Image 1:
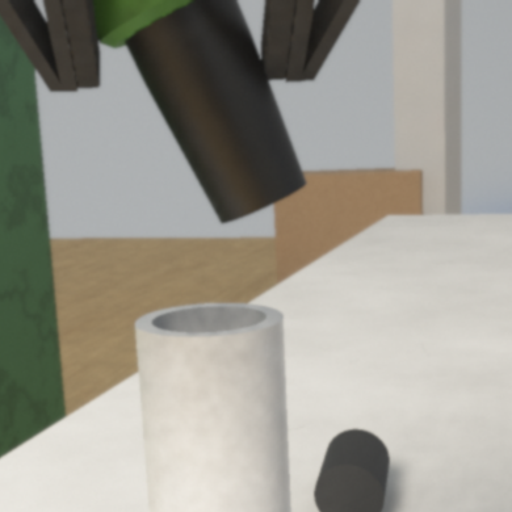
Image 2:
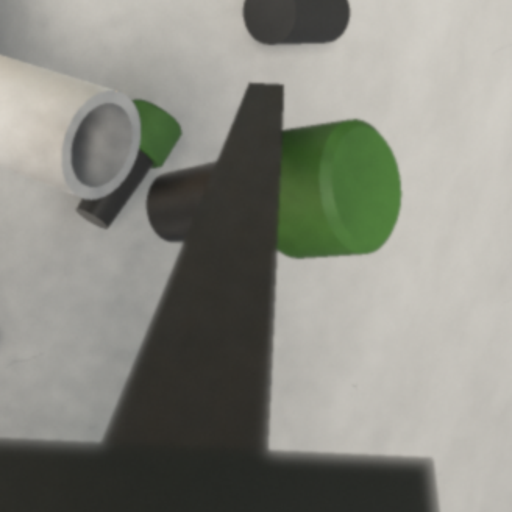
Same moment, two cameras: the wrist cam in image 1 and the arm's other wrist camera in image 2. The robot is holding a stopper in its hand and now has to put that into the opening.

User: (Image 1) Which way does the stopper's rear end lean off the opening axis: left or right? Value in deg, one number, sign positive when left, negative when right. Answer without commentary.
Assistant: 22
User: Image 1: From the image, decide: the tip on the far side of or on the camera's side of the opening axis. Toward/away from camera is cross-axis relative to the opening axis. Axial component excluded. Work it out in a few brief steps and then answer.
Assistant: Image 1: tip at (263, 202), opening at (208, 318)
Image 2: tip at (171, 207), opening at (102, 145)
Let g be the gap along the axis, d the offset away from image 1's camera, and s the offset to the right in image 1
s ≈ 6.2 mm
In image 1 it looks 11.5 mm out along the axis: 0.97 g + 0.22 d - 0.01 s = 11.5
In image 2 it looks 4.9 mm across the axis (down is positive): -0.49 d + 0.87 s = 4.9
Solving: g = 11.7 mm, d = 1.0 mm
Final answer: far side
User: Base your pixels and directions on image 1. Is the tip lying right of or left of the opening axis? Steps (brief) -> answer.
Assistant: Tip at (263, 202), opening at (208, 318)
Gap along the axis ≈ 11.6 mm
Pushed straight in, it lands at (268, 313)
Its miss has a component of 59.8 px right
Scale that way ≈ 9.64 px/mm
Offset = 59.8 / 9.64 = 6.2 mm
Final answer: right
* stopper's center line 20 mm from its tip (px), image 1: (180, 20)
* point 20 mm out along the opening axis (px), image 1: (197, 124)
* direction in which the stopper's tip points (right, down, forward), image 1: [0.44, 0.89, 0.14]
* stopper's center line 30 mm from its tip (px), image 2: (350, 187)
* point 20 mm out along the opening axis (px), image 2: (216, 184)
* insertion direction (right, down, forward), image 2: [-0.83, -0.27, 0.49]
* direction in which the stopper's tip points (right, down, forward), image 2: [-0.79, 0.08, 0.60]
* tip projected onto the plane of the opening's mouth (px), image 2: (108, 184)
